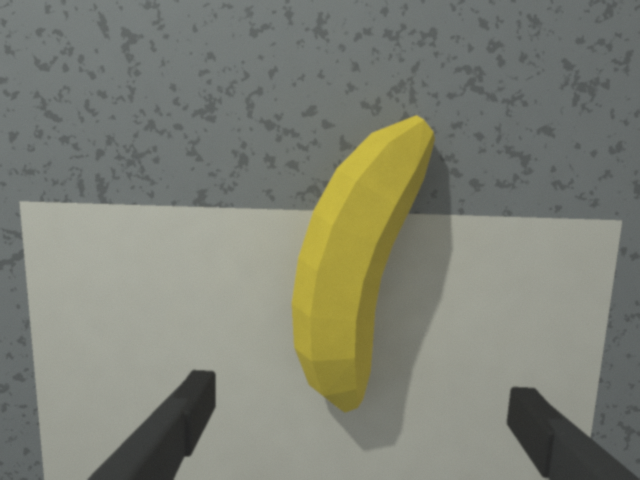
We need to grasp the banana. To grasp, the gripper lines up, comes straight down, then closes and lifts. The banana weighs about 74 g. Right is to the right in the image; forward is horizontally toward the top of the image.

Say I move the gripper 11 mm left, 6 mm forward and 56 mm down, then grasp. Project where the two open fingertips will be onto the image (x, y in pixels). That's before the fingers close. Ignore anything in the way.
(226, 309) and (428, 318)

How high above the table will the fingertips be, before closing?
12 mm

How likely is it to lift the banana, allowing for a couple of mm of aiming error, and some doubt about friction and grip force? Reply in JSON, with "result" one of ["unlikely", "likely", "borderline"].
{"result": "likely"}

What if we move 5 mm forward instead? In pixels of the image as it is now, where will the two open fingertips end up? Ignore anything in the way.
(215, 375) and (508, 390)

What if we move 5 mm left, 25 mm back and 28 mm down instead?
(227, 413) and (458, 426)
